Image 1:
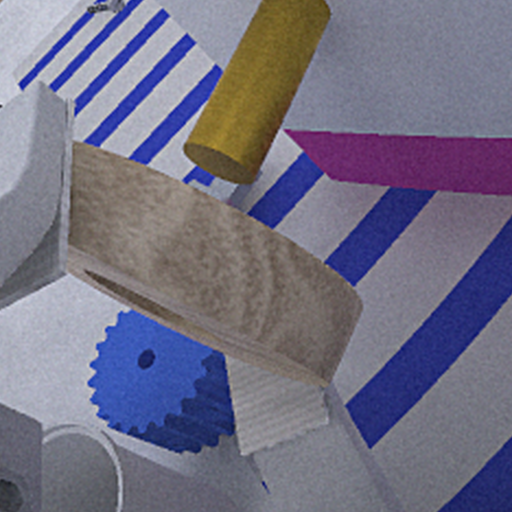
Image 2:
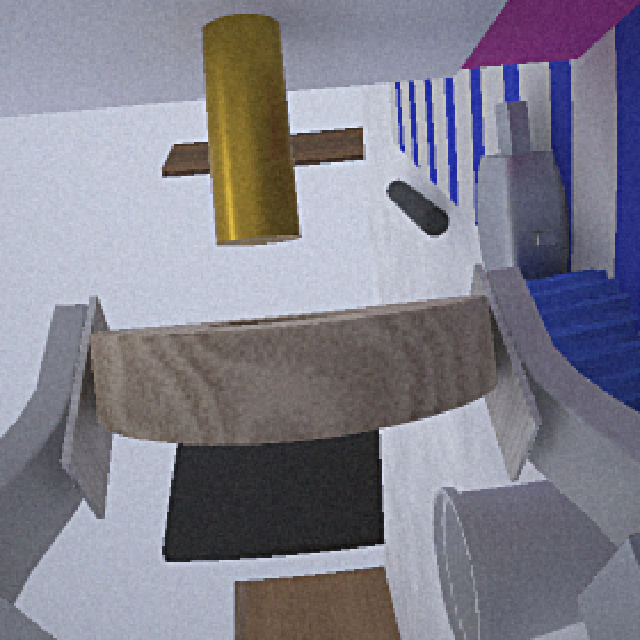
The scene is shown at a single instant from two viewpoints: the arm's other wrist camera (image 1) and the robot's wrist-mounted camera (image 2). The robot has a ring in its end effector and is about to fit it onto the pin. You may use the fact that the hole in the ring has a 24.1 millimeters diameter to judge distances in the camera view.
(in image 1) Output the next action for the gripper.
It's lined up and straight, so guide it straight on.
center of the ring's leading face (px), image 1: [189, 237]
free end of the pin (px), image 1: [218, 164]
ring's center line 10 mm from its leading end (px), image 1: [160, 292]
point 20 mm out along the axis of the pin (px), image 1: [159, 275]
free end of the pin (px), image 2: [258, 241]
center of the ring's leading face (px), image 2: [289, 318]
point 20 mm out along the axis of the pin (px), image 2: [272, 374]
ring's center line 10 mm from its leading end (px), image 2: [296, 384]
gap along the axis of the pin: 12.0 mm
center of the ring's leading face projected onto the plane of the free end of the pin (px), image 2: [280, 240]
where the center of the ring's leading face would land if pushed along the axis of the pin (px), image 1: [222, 174]
